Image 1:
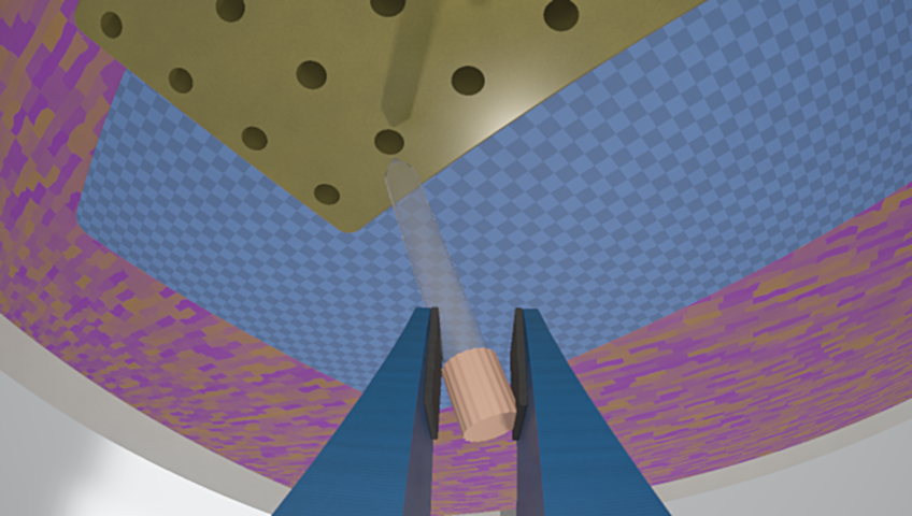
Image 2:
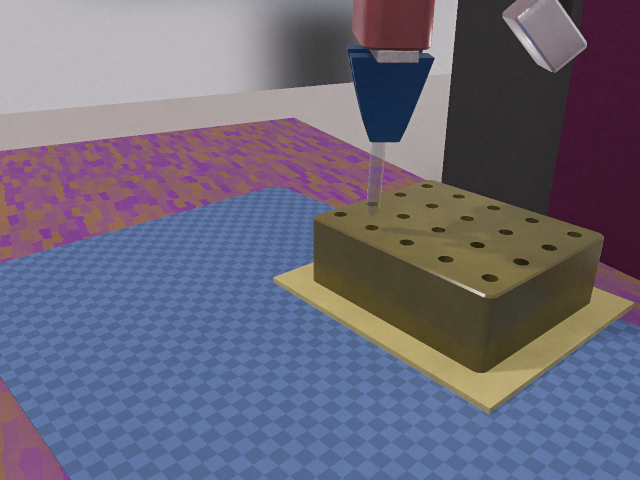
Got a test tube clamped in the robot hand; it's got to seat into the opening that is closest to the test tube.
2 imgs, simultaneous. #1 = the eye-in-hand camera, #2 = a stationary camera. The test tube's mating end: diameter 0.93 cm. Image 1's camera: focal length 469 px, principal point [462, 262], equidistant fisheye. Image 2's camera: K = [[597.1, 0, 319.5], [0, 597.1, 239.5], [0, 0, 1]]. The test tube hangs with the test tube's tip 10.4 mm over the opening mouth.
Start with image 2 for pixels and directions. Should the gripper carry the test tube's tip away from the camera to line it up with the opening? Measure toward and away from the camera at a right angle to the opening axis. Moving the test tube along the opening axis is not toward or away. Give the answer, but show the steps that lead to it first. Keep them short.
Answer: Image 2: tip at [372, 215], opening at [371, 227]
Image 1: tip at [394, 161], opening at [389, 142]
Let g be the gap along the axis, d the offset away from image 2's camera, and s the offset to the right in image 2
s ≈ 0.0 mm
In image 2 it looks 8.2 mm out along the axis: 0.92 g + 0.39 d = 8.2
In image 1 it looks 3.2 mm across the axis (right is positive): -0.97 d - 0.23 s = 3.2
Solving: g = 10.3 mm, d = -3.3 mm
=> yes

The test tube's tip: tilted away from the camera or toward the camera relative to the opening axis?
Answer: away
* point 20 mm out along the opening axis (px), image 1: [378, 179]
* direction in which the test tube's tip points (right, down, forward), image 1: [-0.30, -0.70, 0.65]
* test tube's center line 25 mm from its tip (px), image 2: [374, 187]
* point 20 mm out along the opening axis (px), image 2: [372, 201]
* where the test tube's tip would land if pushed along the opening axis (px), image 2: [371, 229]
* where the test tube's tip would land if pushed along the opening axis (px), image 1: [399, 142]

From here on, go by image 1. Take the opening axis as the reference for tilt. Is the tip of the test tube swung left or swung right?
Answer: It's swung left.

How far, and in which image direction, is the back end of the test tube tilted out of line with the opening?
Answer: 18° to the right
